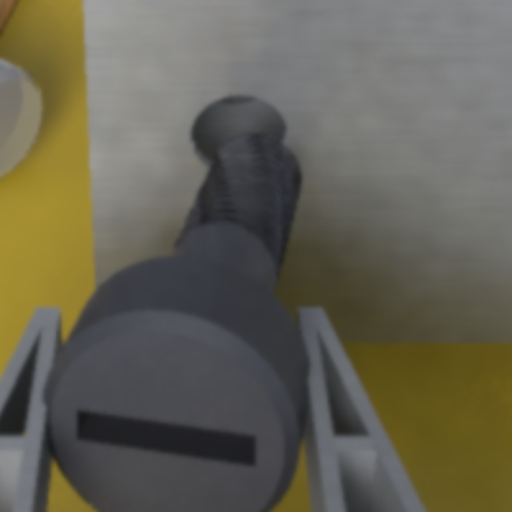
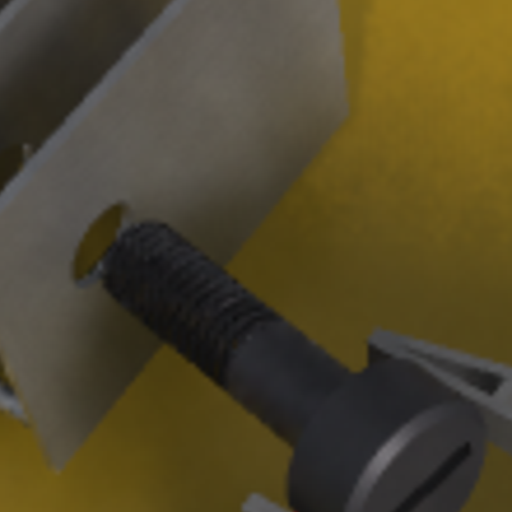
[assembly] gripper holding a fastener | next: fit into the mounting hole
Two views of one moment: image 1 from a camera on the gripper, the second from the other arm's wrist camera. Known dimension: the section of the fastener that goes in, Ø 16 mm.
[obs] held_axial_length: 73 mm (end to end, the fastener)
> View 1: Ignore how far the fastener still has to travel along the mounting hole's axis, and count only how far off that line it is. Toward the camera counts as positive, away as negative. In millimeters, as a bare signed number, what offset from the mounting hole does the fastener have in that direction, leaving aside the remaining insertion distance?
-5.4
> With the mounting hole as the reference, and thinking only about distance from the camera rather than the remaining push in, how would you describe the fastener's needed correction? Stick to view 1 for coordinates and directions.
Closer to the camera
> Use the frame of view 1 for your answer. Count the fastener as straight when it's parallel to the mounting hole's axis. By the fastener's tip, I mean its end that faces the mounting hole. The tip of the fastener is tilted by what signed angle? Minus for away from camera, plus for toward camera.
-13.1°
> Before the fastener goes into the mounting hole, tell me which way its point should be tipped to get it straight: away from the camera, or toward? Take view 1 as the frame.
Toward
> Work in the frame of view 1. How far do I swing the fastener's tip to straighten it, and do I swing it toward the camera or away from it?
13.1°, toward the camera
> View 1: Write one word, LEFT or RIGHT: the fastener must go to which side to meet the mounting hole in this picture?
LEFT
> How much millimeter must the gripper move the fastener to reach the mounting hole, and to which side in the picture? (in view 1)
2.5 mm to the left
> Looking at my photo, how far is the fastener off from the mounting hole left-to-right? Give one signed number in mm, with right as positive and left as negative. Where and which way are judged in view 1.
+2.5 mm
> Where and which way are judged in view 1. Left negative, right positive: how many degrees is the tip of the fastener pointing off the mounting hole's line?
10.5°
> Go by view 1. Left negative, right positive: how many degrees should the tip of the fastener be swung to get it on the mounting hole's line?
-10.5°
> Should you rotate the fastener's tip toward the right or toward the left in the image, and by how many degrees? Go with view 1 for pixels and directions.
Toward the left, 10.5°
